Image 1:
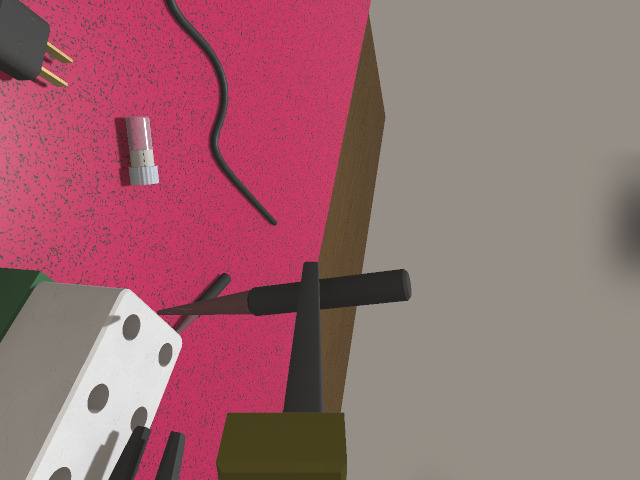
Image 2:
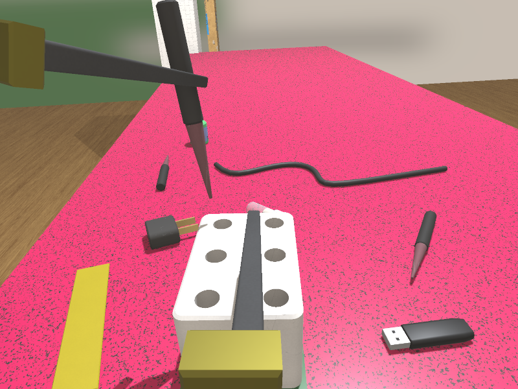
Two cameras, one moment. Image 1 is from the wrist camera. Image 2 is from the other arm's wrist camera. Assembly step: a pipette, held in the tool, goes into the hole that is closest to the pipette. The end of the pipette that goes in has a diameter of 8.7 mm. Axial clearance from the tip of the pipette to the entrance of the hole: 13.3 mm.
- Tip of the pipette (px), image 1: (158, 312)
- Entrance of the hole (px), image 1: (131, 327)
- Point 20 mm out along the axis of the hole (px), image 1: (175, 332)
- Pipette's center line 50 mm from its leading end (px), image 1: (278, 299)
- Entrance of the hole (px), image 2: (222, 223)
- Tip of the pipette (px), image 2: (210, 198)
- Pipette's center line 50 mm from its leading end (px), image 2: (189, 103)
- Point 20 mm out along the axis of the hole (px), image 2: (219, 190)
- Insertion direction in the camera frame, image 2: [0.04, 0.88, 0.46]
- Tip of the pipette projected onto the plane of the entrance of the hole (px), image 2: (213, 219)
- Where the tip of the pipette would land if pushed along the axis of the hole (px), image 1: (129, 309)

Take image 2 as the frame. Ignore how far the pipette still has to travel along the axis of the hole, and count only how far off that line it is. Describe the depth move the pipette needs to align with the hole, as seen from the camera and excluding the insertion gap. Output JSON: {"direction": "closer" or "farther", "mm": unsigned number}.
{"direction": "closer", "mm": 6}

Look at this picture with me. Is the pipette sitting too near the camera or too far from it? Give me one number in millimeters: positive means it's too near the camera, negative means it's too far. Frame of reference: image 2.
-6 mm

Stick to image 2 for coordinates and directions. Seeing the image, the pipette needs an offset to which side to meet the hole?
The right

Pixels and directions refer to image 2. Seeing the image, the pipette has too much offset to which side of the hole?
The left

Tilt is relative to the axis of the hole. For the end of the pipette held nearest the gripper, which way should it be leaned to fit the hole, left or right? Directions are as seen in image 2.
right

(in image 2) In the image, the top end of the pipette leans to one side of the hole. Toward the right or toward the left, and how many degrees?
Toward the left, 6°

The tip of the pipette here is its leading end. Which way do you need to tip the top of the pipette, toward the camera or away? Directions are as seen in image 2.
toward

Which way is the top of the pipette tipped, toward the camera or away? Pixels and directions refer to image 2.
away

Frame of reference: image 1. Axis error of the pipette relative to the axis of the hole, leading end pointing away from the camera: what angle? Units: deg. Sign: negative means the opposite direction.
4

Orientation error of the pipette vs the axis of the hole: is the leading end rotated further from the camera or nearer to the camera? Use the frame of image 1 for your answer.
Further
